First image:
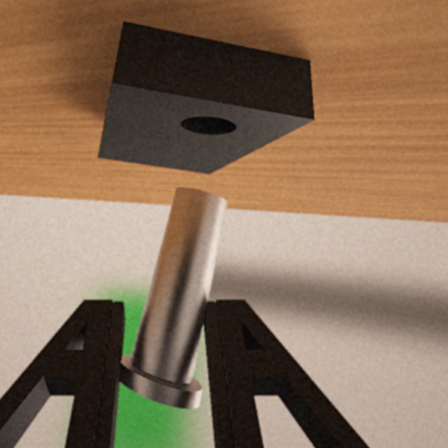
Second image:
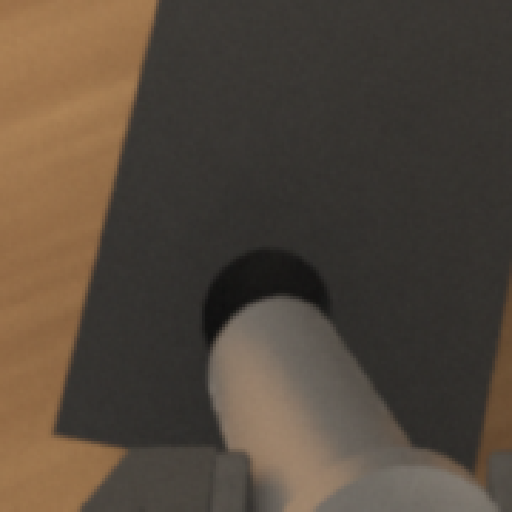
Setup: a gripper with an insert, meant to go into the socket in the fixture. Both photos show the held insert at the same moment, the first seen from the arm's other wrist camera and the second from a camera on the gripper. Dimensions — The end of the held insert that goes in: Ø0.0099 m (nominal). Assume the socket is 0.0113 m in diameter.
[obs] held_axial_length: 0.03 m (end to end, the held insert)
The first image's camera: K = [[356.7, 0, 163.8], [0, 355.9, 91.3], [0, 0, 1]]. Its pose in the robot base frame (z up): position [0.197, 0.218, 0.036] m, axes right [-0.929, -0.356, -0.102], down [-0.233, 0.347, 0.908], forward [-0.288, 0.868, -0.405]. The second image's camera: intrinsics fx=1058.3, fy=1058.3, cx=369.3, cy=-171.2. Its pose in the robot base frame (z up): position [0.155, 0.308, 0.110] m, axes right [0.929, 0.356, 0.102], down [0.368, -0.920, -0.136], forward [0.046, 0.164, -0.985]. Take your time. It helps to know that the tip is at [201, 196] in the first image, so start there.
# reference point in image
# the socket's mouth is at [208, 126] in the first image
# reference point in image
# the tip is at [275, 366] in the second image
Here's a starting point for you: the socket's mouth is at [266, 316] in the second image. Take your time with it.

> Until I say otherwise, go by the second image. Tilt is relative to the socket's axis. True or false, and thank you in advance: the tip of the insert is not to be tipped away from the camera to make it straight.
False

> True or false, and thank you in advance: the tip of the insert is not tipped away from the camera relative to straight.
True

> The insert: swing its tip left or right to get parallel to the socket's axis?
Right

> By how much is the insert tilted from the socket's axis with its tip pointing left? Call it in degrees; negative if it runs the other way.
10.0

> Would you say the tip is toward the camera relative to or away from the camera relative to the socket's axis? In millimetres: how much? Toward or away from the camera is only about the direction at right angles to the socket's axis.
Toward, 0.6 mm

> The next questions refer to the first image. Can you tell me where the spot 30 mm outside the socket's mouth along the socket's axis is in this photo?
[199, 293]

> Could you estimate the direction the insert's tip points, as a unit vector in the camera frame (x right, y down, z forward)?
[0.28, -0.86, 0.43]

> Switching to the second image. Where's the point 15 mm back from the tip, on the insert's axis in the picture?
[322, 464]

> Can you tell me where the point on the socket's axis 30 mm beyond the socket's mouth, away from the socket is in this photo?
[270, 477]

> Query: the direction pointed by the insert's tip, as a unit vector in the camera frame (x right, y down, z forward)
[-0.28, 0.09, 0.96]

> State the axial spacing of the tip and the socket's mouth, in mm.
13.9 mm

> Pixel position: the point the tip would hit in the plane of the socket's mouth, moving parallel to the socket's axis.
[273, 308]

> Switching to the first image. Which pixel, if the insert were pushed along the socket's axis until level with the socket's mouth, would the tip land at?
[205, 126]
